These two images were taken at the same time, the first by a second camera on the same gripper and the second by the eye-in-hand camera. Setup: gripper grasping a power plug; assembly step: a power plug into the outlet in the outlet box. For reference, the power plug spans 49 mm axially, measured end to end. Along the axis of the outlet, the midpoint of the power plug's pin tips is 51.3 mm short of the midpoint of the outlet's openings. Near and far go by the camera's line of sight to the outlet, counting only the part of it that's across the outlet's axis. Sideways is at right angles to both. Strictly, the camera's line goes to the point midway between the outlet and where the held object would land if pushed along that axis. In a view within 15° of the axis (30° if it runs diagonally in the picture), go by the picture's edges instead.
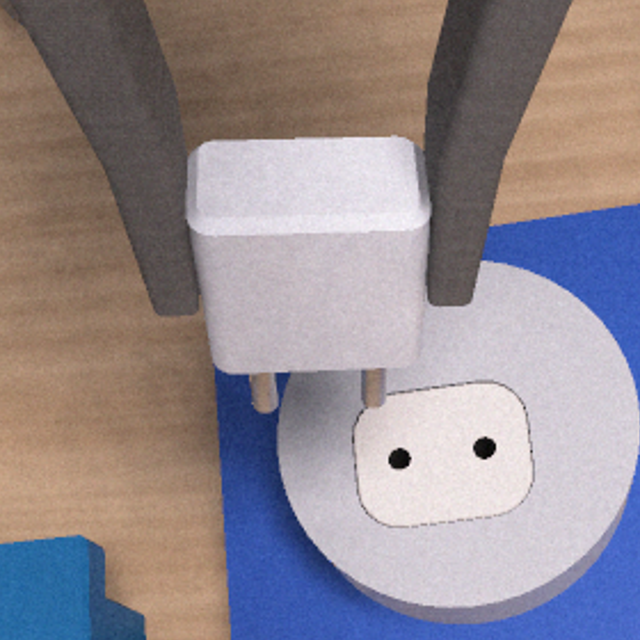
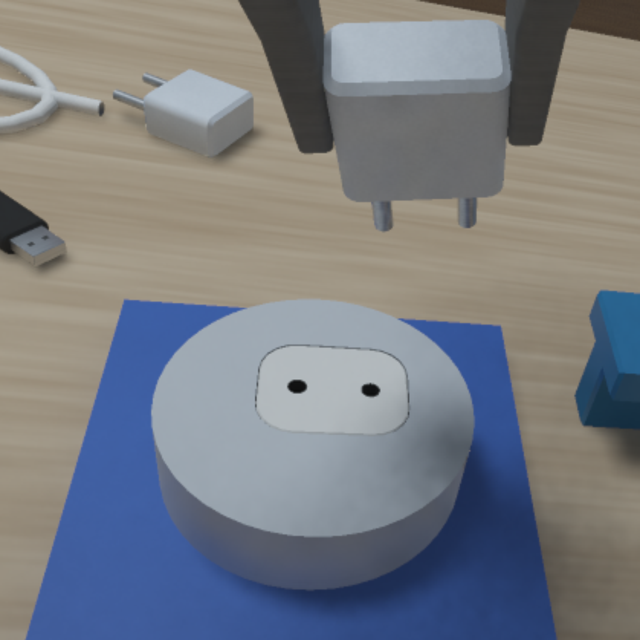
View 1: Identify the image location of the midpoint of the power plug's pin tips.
(319, 402)
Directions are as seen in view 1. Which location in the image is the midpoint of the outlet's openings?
(442, 453)
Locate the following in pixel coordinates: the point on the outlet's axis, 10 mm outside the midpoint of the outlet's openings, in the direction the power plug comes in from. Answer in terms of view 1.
(437, 438)
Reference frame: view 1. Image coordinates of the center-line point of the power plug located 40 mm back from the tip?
(310, 229)
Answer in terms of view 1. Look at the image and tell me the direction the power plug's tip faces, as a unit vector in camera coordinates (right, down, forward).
[-0.04, 0.47, 0.88]
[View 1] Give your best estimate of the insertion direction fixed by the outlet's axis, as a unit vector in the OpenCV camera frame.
[0.12, 0.19, 0.97]
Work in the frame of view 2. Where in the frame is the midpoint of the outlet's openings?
(334, 388)
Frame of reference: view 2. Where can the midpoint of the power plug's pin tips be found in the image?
(425, 223)
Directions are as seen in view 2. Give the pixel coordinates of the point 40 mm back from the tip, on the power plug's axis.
(418, 90)
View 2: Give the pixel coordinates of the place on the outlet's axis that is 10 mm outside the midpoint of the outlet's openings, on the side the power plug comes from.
(336, 361)
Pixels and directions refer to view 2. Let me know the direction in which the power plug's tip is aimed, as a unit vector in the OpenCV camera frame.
[-0.04, 0.47, 0.88]
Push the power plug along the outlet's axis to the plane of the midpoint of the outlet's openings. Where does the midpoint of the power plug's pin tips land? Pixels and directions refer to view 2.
(399, 378)
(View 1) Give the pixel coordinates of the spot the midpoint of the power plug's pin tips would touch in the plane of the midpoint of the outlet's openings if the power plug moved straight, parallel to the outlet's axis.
(366, 485)
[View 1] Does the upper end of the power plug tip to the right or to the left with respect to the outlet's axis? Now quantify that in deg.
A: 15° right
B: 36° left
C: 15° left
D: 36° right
A
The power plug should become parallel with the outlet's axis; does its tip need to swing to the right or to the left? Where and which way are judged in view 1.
Right
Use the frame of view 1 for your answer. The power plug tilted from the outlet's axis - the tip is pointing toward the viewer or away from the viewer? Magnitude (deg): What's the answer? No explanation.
Toward, 13°
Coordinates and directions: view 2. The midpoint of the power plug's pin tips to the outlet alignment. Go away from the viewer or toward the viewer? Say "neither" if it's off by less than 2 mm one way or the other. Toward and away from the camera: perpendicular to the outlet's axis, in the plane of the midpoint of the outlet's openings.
Toward
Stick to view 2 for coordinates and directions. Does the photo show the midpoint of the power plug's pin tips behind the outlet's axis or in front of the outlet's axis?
Behind
